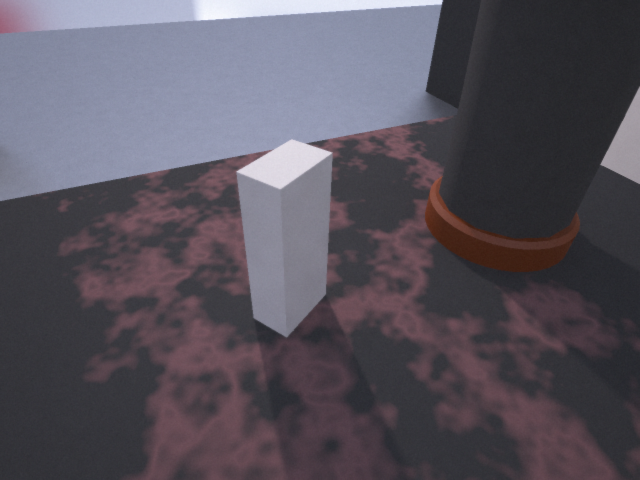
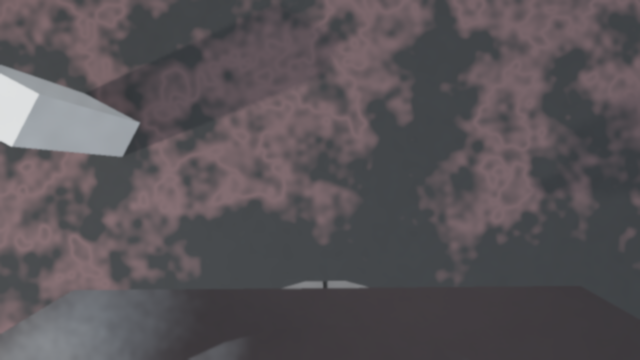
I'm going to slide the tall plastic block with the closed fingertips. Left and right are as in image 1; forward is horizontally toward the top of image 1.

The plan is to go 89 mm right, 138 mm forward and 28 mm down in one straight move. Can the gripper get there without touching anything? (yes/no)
no
